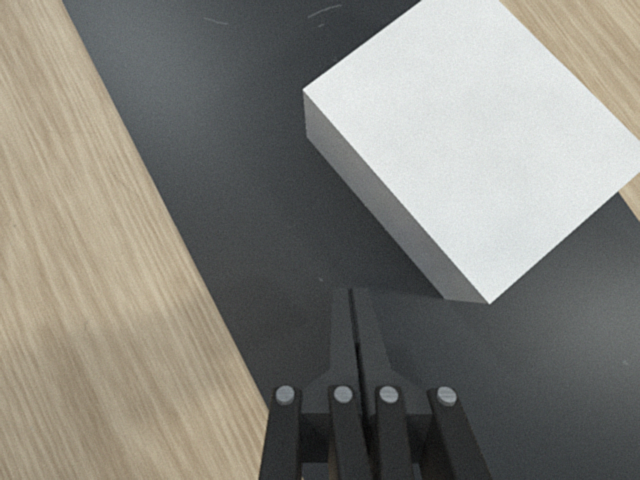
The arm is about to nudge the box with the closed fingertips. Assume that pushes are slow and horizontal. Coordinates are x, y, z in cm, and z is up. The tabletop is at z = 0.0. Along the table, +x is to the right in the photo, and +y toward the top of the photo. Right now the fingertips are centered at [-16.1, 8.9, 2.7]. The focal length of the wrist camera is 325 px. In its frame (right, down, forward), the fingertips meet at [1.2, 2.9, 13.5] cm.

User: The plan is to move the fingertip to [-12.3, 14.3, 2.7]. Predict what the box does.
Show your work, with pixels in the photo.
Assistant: The push goes from [348, 310] to [432, 186].
In the photo, it goes mostly up.
The center of mass is at [454, 145]. Projected to the push's height, it's at [459, 140].
The push's line passes through the center of mass.
Pushing up, through the center of mass, slides it with almost no turn.
Answer: It slides along with almost no turn.

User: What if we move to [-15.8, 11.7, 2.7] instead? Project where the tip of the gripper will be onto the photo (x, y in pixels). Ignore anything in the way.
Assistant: [354, 244]

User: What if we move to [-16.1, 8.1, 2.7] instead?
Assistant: [348, 331]
